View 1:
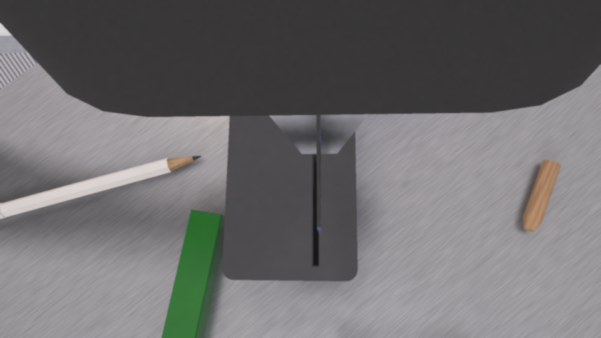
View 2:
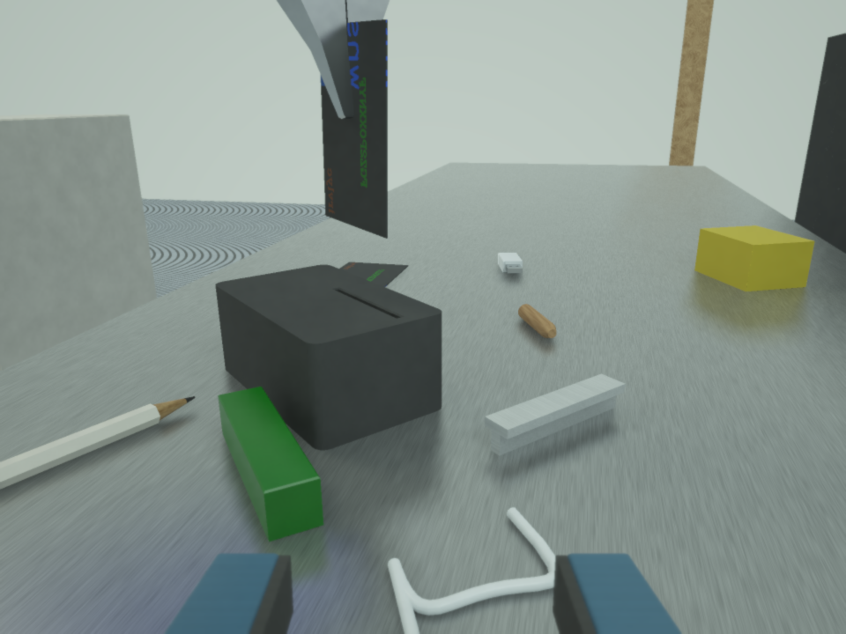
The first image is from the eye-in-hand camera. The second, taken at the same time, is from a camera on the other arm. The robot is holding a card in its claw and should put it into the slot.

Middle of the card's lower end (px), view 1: (320, 172)
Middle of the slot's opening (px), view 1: (315, 208)
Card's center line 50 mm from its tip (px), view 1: (319, 146)
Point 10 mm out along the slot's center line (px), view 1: (315, 205)
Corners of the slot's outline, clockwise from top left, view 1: (313, 154), (318, 154), (318, 265), (312, 265)
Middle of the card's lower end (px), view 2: (354, 226)
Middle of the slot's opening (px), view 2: (365, 301)
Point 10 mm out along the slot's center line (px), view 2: (364, 280)
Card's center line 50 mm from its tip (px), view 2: (352, 113)
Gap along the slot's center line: 33 mm
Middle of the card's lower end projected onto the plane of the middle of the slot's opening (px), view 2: (357, 295)
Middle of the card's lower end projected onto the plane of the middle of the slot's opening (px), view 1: (320, 186)
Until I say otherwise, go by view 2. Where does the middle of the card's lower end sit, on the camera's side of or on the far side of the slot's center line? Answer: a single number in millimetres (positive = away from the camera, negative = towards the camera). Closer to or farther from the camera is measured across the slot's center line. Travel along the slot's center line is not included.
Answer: 11
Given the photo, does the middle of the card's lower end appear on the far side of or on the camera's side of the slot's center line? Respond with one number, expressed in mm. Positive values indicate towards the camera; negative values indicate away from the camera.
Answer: -11
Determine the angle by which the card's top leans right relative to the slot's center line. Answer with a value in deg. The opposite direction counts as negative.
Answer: 1
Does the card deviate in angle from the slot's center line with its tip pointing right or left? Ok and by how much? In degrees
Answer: Left, 1 deg
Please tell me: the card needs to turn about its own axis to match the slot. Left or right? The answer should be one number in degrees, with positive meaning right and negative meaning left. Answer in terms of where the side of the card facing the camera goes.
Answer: 0
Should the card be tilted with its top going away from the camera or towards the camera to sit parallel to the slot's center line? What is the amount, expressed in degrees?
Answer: Away, 2 deg
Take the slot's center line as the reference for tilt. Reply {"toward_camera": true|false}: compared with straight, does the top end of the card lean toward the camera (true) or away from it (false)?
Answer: {"toward_camera": true}
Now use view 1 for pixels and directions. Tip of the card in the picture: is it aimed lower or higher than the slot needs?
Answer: higher
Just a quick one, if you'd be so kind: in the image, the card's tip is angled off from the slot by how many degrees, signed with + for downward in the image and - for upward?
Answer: -3°
